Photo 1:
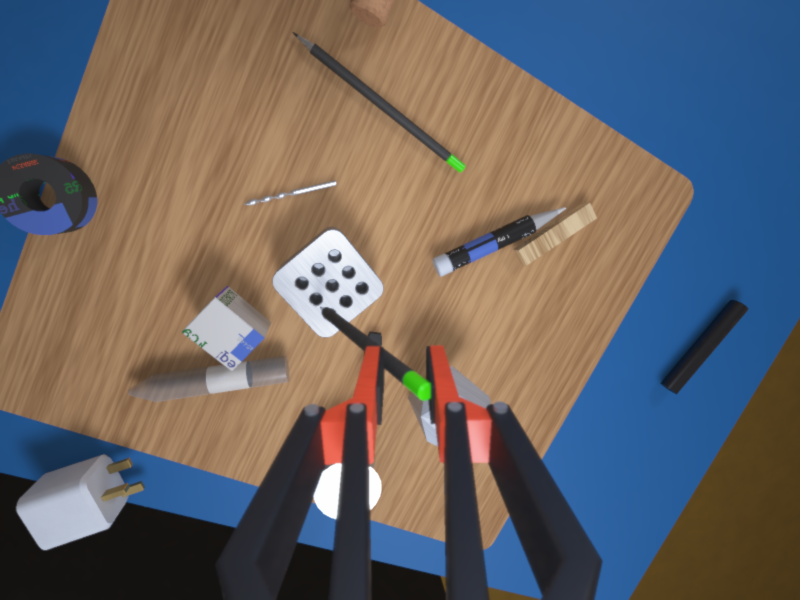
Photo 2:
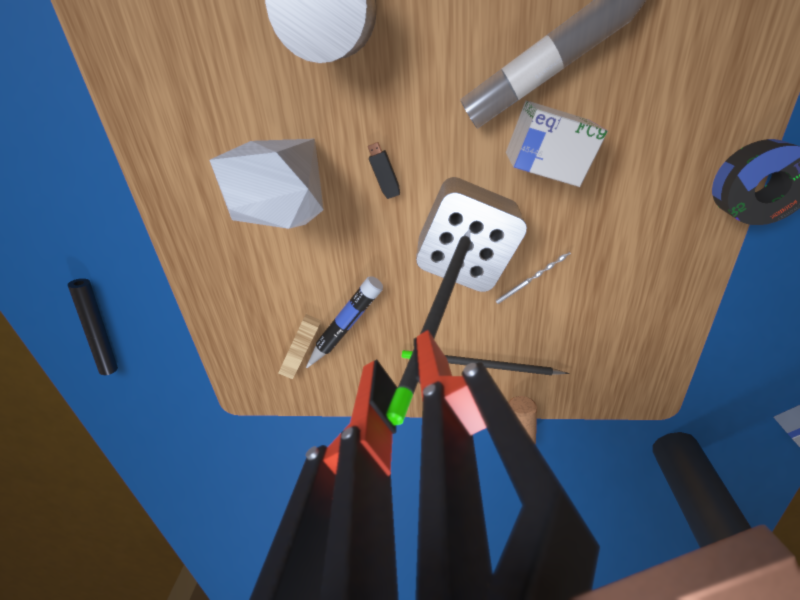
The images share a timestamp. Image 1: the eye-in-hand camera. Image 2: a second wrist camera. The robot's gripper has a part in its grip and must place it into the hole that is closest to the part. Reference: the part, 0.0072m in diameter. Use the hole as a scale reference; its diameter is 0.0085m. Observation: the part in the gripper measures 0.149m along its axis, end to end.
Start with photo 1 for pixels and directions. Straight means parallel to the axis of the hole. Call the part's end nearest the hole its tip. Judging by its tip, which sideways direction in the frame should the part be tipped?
Right
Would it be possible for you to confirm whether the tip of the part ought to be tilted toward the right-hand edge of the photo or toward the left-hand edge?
It ought to be tilted toward the right-hand edge.
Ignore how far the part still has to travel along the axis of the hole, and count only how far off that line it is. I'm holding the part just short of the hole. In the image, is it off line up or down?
down
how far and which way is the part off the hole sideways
2.7 mm right
